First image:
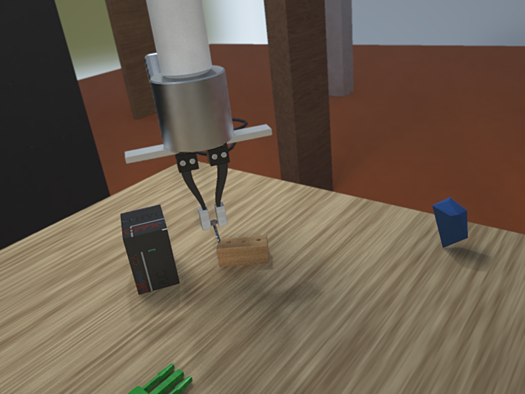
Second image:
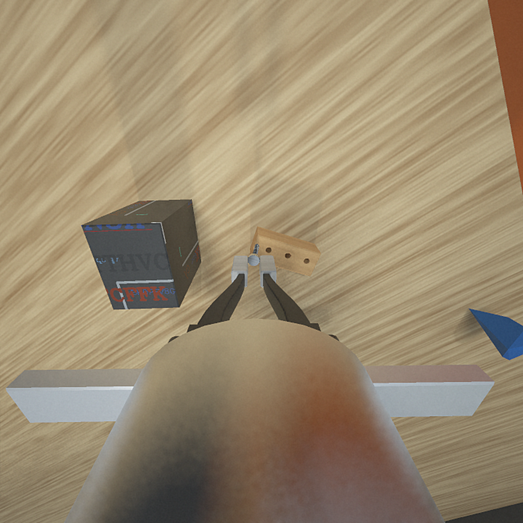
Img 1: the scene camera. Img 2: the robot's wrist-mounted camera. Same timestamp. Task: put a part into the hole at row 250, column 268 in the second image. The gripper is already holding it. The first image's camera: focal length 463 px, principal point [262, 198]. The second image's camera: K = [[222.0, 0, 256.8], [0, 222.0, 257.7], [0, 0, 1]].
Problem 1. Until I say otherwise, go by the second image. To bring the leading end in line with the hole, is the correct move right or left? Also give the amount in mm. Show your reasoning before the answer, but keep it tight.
Leading end at [257, 245], hole at [268, 250]
Gap along the axis ≈ 0.3 mm
Pushed straight in, it lands at [257, 245]
Its miss has a component of 11.0 px left
Scale that way ≈ 1.46 px/mm
Offset = 11.0 / 1.46 = 7.5 mm
=> 7.5 mm right
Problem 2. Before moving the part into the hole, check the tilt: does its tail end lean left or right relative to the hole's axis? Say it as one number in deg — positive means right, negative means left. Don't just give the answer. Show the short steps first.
Leading end at [257, 245]
20 mm back along its center line: [254, 258]
If it were straight, that would be at [257, 258]
The difference has a component of 3.5 px left
At about 1.67 px/mm, that's 3.5 / 1.67 = 2.1 mm
Its tail end leans asin(2.1 / 20) = 6° that way, so its leading end points right
=> -6
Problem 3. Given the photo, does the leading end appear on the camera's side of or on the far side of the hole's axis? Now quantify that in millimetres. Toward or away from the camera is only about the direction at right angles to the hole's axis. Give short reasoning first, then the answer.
The second image: leading end at [257, 245], hole at [268, 250]
The first image: leading end at [219, 241], hole at [228, 242]
Let g be the gap along the axis, d the offset away from the second image's camera, and s the offset to the right in the second image
s ≈ -7.5 mm
In the second image it looks -4.3 mm out along the axis: 0.4 g + 0.91 d + 0.06 s = -4.3
In the first image it looks 1.5 mm out along the axis: 0.85 g - 0.5 d + 0.12 s = 1.5
Solving: g = 0.3 mm, d = -4.3 mm
=> 4.3 mm to the camera's side
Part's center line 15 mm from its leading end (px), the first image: [215, 228]
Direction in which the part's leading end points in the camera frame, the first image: [0.21, 0.86, 0.47]
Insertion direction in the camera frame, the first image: [0.11, 0.89, 0.45]
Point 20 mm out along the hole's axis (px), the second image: [270, 263]
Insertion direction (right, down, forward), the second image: [-0.02, -0.43, 0.90]
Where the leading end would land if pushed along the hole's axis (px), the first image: [219, 242]
